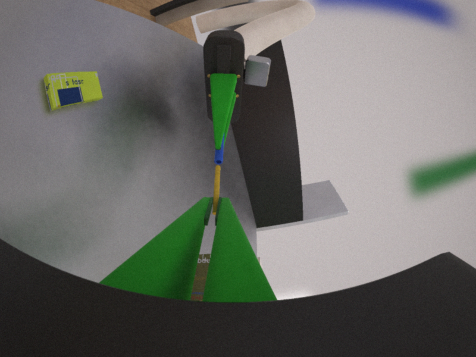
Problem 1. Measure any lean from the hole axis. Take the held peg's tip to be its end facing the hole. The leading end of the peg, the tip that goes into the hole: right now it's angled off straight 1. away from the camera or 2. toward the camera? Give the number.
1

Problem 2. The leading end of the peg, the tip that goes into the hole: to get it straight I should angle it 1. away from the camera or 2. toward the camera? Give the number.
2

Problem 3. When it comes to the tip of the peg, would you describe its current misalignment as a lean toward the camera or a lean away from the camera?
Away

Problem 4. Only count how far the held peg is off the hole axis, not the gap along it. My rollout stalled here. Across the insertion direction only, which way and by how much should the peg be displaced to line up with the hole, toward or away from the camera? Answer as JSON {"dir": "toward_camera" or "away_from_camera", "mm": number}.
{"dir": "away_from_camera", "mm": 5.0}
